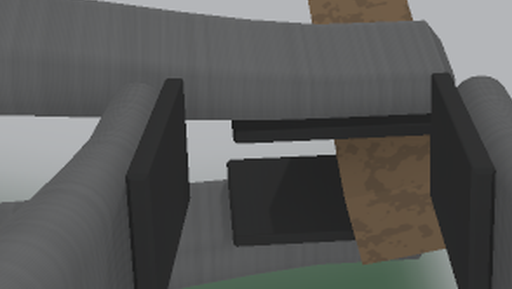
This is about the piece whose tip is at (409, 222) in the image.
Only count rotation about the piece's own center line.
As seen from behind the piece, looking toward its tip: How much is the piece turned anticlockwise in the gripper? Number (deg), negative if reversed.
-14.2

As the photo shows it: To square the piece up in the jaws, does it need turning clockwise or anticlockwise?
clockwise

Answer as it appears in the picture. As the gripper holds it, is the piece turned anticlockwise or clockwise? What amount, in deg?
anticlockwise, 14.2°

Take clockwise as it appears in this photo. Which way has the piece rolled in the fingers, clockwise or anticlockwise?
anticlockwise
